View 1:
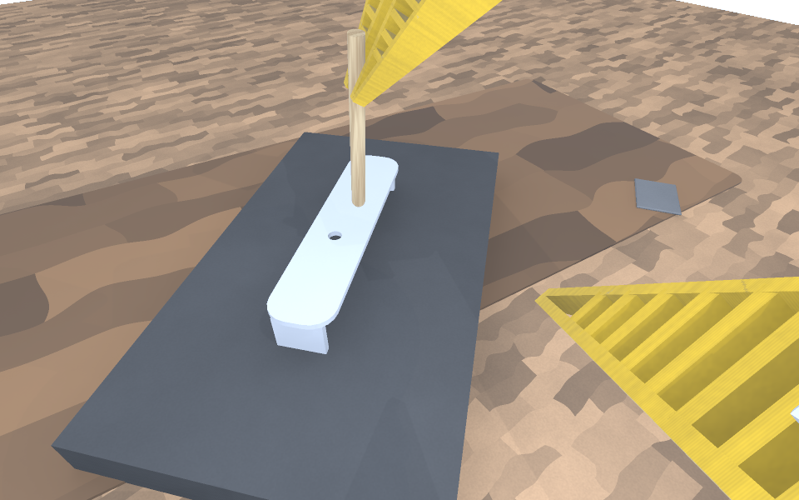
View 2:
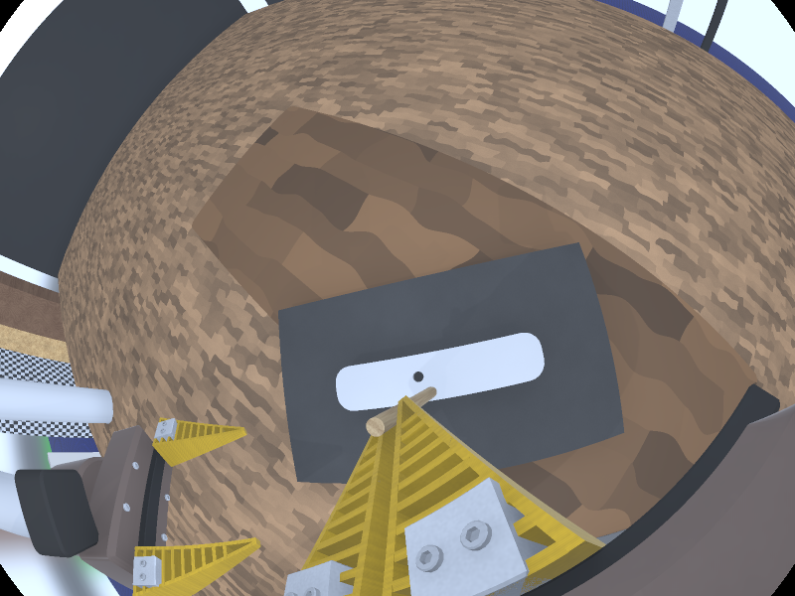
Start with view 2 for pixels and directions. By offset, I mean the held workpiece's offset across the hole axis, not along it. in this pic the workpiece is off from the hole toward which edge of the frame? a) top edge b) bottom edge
b

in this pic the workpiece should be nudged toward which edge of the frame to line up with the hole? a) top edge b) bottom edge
a

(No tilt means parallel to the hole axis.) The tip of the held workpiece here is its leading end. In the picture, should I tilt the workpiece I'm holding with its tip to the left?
Yes

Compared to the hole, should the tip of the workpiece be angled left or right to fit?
Left.

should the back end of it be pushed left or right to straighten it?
right

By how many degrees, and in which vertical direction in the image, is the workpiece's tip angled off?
5.6° up

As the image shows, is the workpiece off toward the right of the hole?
Yes

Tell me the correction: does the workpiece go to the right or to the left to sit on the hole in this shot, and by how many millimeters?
To the left, 9.3 millimeters
